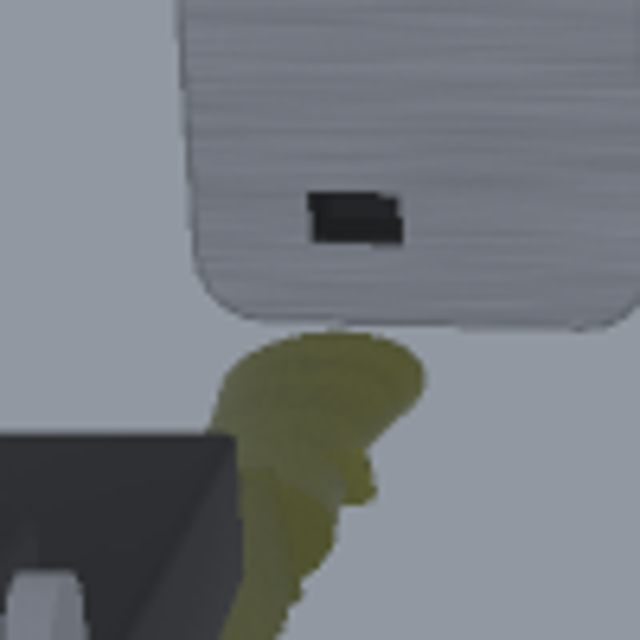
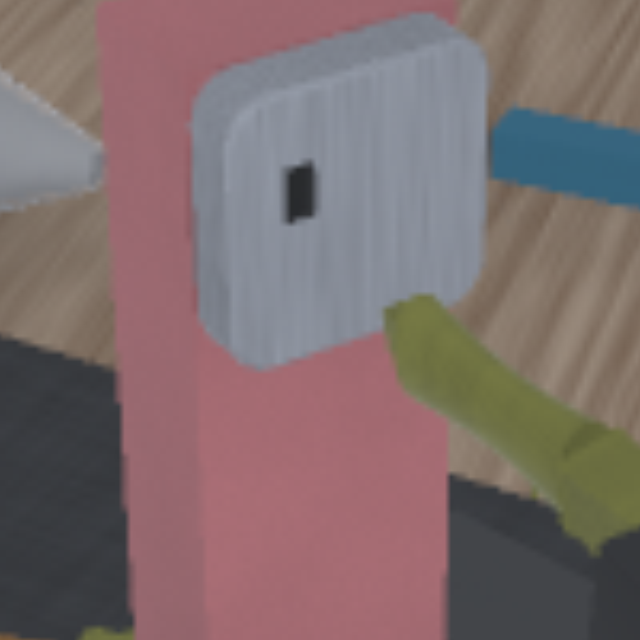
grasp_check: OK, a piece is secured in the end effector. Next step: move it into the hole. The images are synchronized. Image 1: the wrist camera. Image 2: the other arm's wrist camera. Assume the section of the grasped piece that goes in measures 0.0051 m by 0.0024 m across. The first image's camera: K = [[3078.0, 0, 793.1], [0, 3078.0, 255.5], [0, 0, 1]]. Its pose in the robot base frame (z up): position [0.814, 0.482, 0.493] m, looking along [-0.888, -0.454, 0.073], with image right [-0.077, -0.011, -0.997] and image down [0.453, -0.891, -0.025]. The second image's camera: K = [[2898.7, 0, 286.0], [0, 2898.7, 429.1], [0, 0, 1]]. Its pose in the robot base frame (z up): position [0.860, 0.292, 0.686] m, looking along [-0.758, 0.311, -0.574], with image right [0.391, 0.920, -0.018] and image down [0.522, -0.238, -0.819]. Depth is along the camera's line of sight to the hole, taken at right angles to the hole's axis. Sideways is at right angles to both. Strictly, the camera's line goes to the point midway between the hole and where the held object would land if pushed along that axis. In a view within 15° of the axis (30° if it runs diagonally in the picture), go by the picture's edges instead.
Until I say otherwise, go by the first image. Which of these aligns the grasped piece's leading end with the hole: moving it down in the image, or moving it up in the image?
up
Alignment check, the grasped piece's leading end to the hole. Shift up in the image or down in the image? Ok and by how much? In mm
up, 2.2 mm
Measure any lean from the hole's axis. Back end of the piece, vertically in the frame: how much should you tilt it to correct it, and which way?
3°, down
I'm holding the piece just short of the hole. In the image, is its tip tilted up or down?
Down
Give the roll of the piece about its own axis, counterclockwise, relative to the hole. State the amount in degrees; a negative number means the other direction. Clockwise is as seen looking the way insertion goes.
10
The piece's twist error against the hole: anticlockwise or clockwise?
The twist error is anticlockwise.
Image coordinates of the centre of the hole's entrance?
(355,218)
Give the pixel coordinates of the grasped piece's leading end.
(339,361)
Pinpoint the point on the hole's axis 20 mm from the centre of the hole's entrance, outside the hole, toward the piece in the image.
(287,319)
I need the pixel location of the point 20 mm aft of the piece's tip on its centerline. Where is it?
(262,475)
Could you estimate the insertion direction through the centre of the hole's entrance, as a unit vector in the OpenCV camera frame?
[0.08, -0.33, 0.94]
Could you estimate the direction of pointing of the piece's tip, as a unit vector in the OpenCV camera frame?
[0.07, -0.28, 0.96]
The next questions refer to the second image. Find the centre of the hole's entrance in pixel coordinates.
(299,193)
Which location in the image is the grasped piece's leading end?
(394,325)
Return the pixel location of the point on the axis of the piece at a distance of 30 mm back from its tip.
(589,477)
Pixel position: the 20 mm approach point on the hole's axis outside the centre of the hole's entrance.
(407,282)
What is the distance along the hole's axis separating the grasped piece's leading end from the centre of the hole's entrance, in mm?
21.2 mm
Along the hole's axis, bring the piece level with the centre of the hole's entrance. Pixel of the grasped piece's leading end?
(281,228)
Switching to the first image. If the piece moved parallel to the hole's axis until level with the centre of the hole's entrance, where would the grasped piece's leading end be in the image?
(406,250)
